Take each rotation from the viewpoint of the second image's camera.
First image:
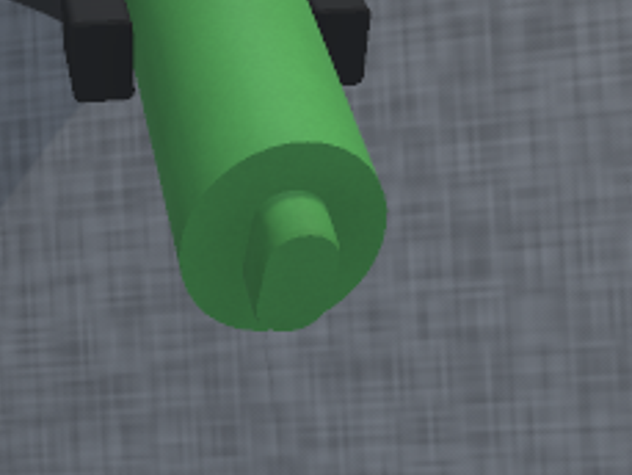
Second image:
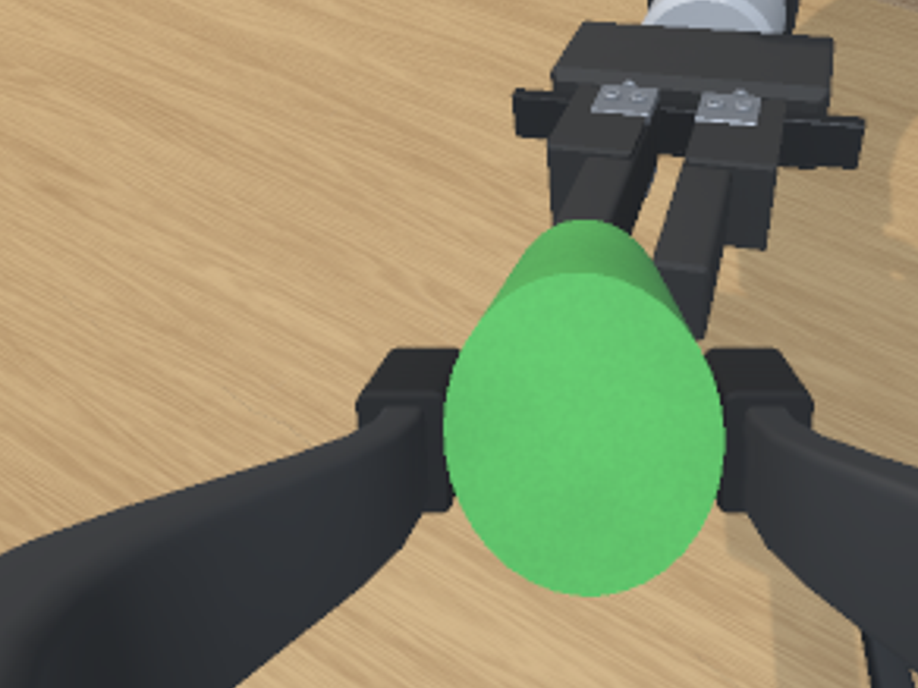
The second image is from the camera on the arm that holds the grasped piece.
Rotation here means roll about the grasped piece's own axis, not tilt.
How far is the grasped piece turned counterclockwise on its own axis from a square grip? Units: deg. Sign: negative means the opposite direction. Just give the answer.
6
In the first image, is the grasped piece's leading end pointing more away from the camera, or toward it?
Toward
